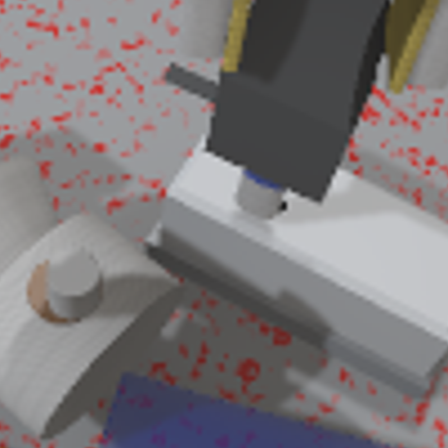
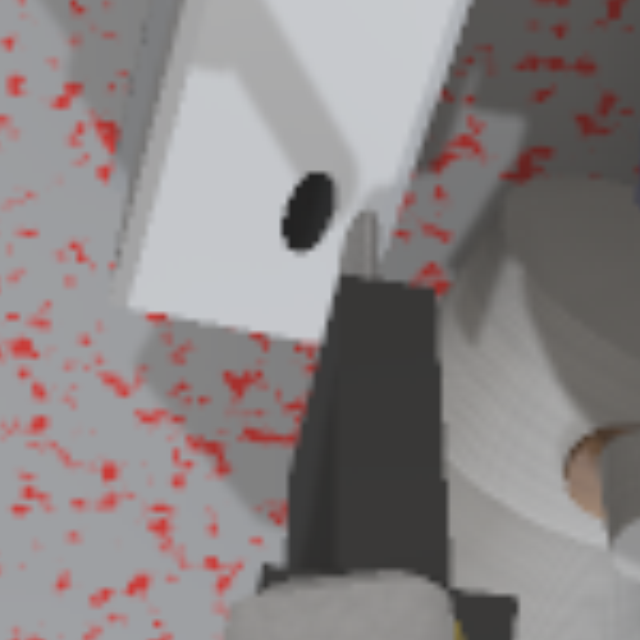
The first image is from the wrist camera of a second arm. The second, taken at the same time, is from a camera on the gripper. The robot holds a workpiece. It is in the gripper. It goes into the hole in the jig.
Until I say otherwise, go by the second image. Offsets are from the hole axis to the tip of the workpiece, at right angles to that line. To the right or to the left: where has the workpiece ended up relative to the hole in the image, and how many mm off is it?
To the right, 3.9 mm
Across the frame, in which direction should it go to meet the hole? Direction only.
left
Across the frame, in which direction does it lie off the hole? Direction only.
right
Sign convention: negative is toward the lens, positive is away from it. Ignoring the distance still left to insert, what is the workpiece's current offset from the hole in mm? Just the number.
0.9
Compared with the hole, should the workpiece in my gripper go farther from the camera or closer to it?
It should go closer to the camera.
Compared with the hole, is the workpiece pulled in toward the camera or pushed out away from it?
Pushed out
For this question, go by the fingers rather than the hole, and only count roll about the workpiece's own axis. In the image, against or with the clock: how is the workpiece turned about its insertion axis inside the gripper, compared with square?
with the clock
